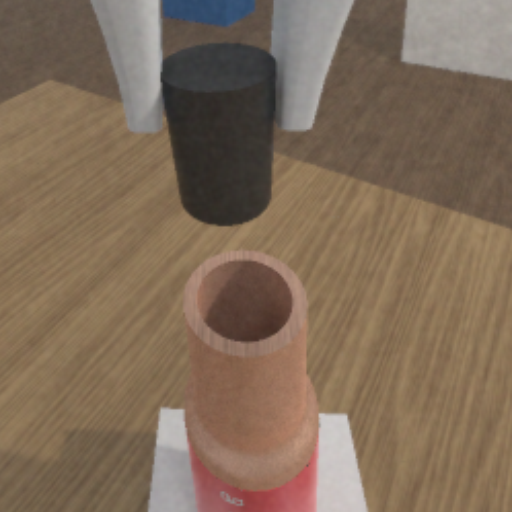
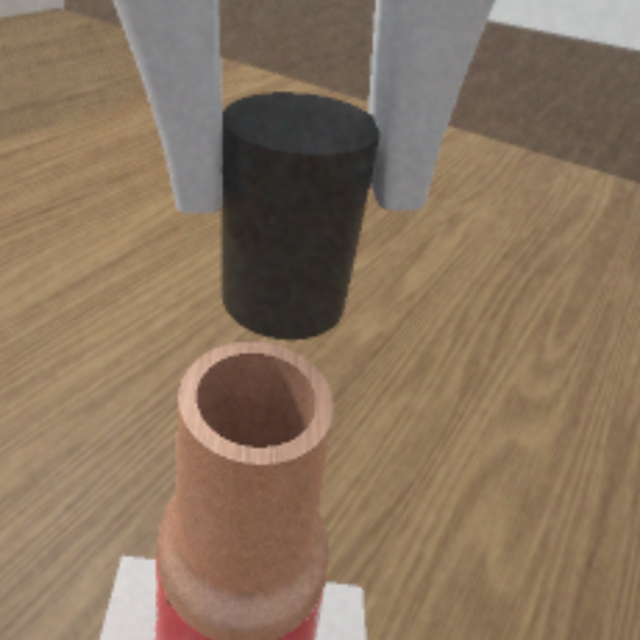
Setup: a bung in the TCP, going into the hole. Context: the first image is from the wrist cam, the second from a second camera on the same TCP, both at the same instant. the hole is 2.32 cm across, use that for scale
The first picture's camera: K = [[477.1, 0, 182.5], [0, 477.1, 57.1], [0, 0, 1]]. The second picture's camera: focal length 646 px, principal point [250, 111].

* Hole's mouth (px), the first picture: [244, 297]
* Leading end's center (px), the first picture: [225, 193]
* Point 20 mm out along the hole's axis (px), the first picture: [240, 234]
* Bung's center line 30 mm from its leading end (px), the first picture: [217, 76]
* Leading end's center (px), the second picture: [283, 297]
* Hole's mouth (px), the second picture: [256, 396]
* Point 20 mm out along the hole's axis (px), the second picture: [263, 312]
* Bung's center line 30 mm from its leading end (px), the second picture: [299, 136]
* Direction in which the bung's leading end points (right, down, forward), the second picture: [-0.06, 0.93, 0.37]
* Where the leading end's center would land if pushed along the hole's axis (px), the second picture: [270, 418]
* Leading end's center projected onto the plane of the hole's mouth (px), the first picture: [231, 280]
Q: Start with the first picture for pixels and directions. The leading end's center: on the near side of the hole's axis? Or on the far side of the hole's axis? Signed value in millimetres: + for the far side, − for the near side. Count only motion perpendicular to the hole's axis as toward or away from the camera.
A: 5.0
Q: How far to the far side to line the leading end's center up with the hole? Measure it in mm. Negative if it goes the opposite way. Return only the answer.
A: -5.0
